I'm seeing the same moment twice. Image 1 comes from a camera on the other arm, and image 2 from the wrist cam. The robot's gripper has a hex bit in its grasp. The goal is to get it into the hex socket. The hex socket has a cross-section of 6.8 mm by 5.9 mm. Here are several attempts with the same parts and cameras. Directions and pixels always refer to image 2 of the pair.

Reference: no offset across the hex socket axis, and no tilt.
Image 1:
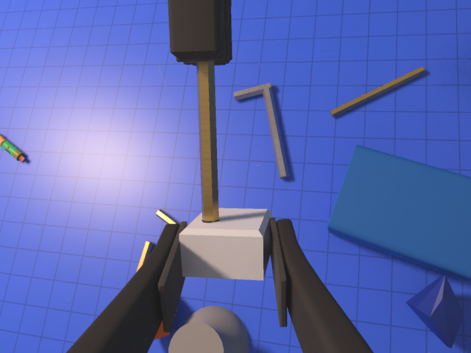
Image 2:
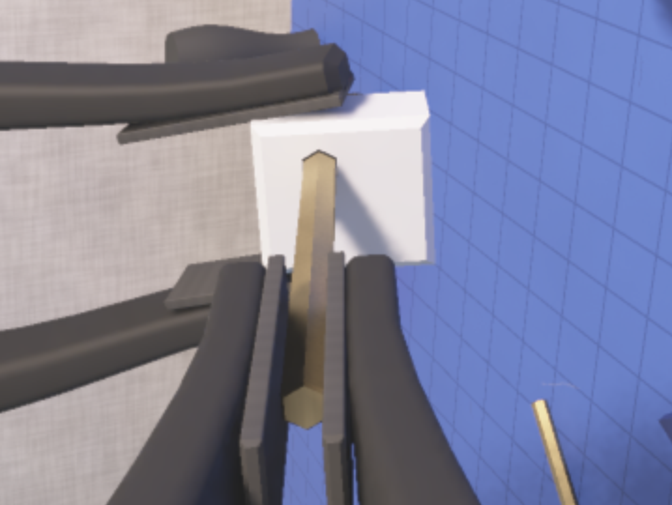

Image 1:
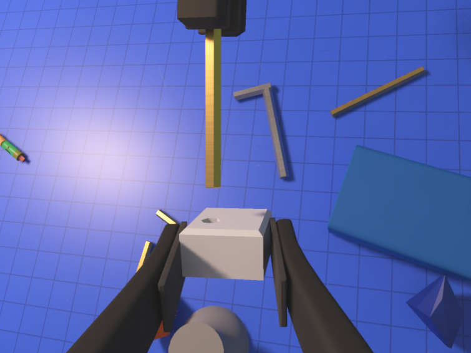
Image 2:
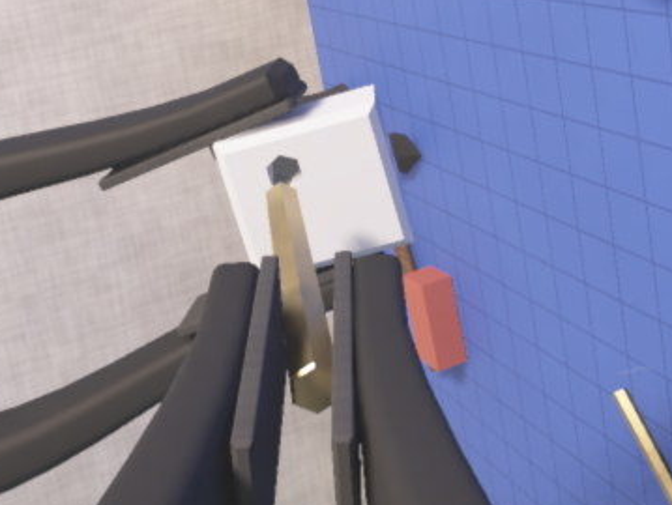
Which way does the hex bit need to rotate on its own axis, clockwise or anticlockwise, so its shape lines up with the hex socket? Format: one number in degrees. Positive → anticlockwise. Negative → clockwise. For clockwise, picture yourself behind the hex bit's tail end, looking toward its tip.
13
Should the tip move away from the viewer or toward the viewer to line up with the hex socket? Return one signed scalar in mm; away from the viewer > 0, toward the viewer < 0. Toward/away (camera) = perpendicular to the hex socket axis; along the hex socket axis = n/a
-1.1
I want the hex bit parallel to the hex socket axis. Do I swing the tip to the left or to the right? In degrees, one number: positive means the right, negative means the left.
6
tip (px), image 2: [281, 198]

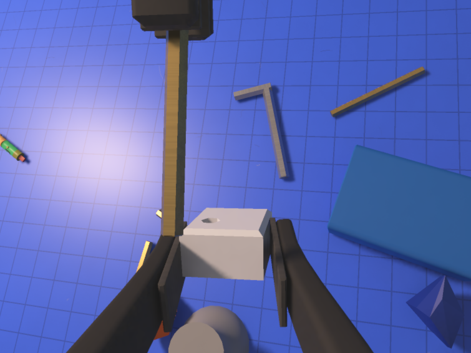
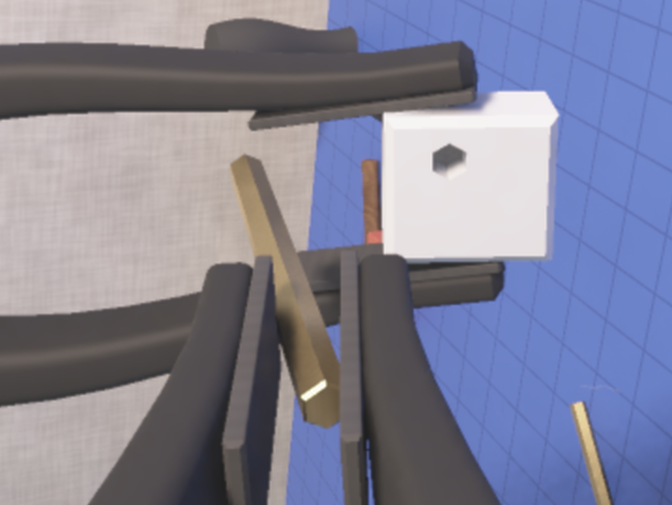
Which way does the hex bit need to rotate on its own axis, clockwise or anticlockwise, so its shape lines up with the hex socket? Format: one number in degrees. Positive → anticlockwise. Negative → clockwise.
-3
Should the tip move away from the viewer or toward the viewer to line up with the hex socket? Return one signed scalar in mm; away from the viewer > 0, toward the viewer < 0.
1.1
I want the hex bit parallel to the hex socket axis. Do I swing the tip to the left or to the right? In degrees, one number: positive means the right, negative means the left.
11
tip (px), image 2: [245, 169]
